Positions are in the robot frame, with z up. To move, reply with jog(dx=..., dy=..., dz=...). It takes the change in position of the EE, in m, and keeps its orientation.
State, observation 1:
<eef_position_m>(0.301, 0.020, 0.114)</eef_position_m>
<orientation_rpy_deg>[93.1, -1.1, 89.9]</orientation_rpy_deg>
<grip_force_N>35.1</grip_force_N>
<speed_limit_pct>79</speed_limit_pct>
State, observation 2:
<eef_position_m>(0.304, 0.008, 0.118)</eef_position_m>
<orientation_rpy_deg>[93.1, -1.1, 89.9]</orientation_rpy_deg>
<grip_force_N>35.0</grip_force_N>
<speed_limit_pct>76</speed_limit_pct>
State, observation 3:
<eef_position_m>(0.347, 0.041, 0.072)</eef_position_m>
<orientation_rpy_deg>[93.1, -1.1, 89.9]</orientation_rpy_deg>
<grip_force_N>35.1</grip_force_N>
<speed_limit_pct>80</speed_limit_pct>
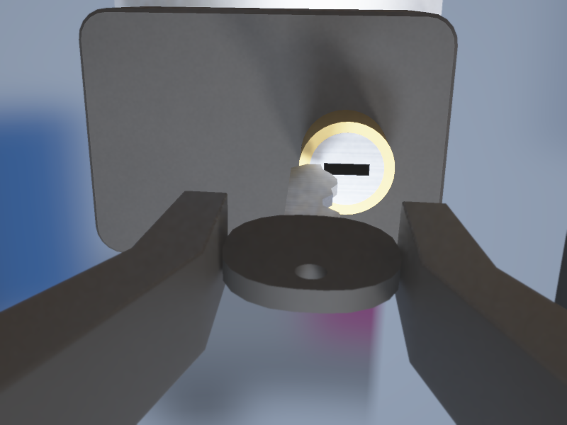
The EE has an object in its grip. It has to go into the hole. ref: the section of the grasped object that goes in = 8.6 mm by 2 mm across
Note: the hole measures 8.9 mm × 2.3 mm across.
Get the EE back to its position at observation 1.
jog(dx=-0.046, dy=-0.021, dz=0.042)
